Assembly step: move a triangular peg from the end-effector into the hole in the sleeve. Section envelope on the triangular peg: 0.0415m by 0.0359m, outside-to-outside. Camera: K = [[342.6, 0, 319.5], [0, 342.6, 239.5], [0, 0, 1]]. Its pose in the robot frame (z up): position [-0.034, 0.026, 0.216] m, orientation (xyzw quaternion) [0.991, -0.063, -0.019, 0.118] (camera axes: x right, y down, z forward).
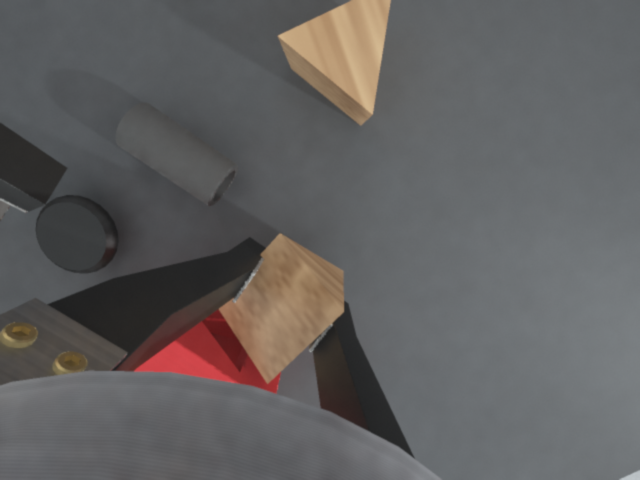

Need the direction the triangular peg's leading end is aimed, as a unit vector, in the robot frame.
[-0.76, -0.65, -0.06]
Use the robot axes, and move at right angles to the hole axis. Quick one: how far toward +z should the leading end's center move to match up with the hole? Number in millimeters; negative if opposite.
-1.0
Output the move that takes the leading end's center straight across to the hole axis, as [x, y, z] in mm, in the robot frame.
[-8.2, 8.3, -1.0]
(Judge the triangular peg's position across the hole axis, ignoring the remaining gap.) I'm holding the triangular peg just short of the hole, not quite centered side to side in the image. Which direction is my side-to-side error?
Rightward.
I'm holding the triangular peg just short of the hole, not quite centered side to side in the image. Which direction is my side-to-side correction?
Leftward.
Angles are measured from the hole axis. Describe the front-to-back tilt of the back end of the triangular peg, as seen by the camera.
Leaning toward the camera
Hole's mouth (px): (229, 329)
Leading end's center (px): (256, 337)
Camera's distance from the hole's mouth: 16.6 cm
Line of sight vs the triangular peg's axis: 57.6°
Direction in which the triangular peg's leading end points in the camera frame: [-0.67, 0.70, 0.24]
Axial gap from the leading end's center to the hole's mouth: 5.2 mm
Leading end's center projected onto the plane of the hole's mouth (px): (250, 345)
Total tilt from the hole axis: 5.2°
